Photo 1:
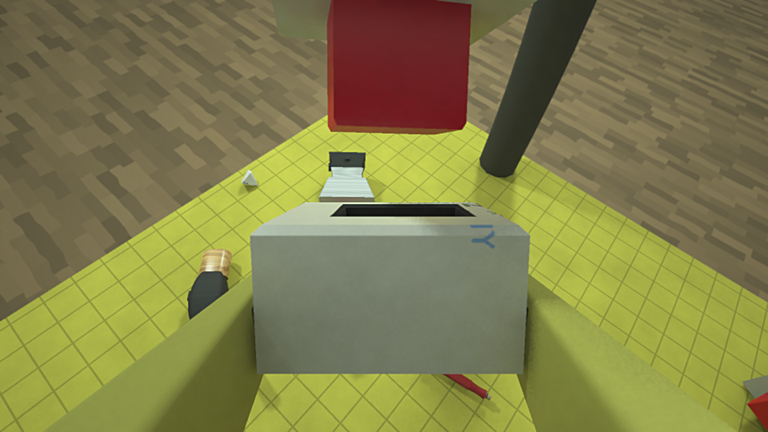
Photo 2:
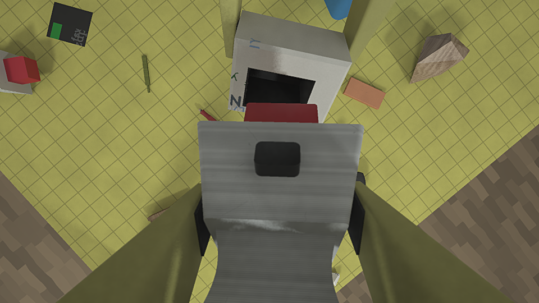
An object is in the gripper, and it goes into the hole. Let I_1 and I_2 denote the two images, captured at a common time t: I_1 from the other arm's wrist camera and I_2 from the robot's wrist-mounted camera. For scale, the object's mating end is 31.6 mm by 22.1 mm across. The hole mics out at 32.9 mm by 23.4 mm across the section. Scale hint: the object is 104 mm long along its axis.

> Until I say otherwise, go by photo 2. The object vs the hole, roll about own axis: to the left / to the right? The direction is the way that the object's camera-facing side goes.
left
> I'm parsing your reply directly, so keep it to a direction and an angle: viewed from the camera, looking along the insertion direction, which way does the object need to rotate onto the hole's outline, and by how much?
clockwise 13°
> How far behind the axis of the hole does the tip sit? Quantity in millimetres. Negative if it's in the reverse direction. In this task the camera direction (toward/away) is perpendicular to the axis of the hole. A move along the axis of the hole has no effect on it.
-0.5
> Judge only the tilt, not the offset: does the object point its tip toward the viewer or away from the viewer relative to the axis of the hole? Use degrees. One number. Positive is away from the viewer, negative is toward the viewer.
0
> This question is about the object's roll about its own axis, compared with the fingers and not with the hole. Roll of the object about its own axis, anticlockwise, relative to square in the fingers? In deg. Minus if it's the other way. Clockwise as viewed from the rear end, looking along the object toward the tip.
0
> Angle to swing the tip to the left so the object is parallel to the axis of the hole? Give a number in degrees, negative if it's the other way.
1
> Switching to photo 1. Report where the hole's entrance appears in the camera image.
[401, 209]
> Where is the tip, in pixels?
[391, 130]
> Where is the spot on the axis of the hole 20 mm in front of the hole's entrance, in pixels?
[401, 134]
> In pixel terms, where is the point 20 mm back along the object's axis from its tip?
[393, 50]
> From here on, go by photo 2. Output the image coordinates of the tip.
[281, 120]
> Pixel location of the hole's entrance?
[277, 94]
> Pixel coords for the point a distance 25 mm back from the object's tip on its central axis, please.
[279, 160]
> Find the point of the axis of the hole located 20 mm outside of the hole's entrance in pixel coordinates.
[276, 119]
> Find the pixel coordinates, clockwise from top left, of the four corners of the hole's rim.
[249, 69], [313, 82], [300, 115], [244, 105]
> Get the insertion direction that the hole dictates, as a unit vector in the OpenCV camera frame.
[0.04, -0.76, 0.65]
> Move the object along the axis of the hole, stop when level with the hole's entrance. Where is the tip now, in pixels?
[282, 93]
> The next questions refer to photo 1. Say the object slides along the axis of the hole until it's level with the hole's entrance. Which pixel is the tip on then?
[391, 210]
